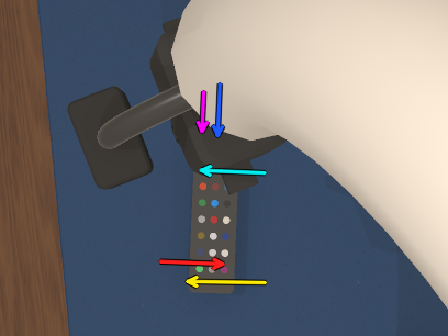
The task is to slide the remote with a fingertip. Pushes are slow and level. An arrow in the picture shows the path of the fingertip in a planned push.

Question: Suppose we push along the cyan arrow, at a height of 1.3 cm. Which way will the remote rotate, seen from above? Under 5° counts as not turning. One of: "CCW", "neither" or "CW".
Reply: CCW
